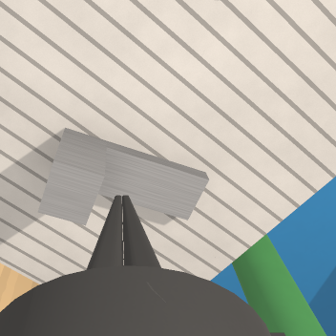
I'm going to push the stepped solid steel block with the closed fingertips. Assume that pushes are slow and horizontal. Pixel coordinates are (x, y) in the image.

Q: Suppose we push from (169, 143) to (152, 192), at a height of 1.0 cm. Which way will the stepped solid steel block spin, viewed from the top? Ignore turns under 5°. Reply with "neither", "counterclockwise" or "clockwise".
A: clockwise
